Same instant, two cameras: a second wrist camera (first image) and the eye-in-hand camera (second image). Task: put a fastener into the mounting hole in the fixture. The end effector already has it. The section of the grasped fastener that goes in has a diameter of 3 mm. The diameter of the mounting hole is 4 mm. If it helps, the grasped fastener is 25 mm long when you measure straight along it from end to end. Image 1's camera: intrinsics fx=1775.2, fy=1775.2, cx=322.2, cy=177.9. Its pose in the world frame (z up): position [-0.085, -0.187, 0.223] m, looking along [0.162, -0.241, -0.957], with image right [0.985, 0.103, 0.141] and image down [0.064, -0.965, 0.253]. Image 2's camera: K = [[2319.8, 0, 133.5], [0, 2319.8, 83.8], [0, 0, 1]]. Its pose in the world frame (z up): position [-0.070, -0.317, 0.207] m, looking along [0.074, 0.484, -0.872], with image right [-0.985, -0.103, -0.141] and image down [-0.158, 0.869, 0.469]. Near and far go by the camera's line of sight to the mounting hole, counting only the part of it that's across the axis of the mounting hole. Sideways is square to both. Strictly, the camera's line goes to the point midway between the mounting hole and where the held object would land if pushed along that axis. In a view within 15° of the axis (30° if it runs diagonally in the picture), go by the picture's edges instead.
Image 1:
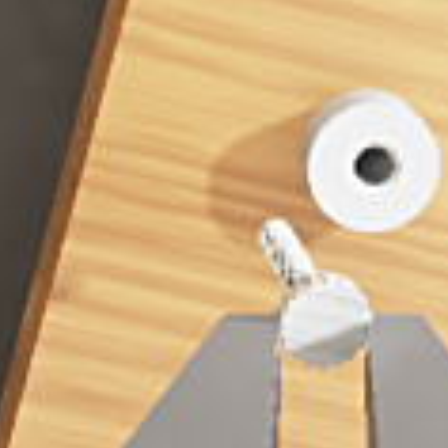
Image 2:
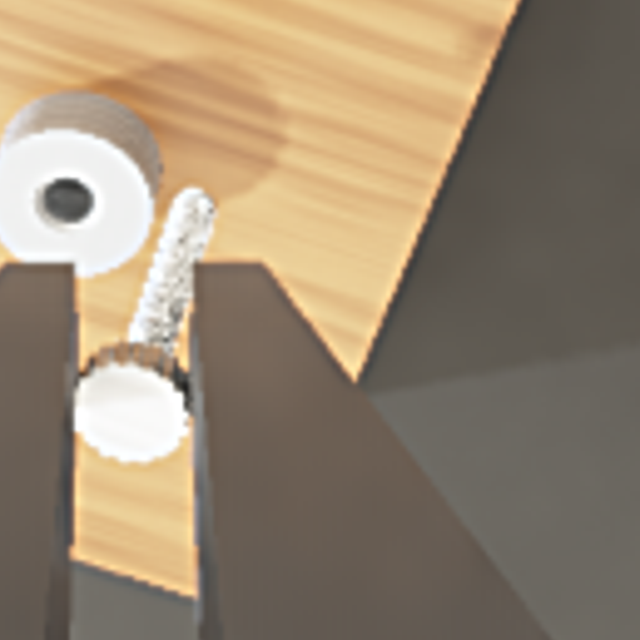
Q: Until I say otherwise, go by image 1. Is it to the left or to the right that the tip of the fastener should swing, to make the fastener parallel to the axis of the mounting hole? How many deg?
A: 2° right

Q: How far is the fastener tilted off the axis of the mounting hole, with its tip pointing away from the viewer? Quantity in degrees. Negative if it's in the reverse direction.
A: -1

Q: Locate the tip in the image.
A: (274, 235)

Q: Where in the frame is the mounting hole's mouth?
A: (374, 167)

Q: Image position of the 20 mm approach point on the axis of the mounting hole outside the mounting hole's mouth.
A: (415, 227)

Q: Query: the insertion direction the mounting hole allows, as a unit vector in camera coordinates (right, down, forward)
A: [-0.14, -0.25, 0.96]

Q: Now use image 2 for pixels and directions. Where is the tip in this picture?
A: (196, 206)

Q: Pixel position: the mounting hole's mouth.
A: (67, 204)

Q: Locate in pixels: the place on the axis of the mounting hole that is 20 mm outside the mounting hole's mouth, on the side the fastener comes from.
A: (17, 360)

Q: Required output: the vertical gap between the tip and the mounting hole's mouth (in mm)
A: 6.1

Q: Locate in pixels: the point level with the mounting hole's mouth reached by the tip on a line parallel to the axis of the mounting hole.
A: (205, 162)

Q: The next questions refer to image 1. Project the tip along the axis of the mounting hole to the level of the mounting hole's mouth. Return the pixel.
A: (267, 217)
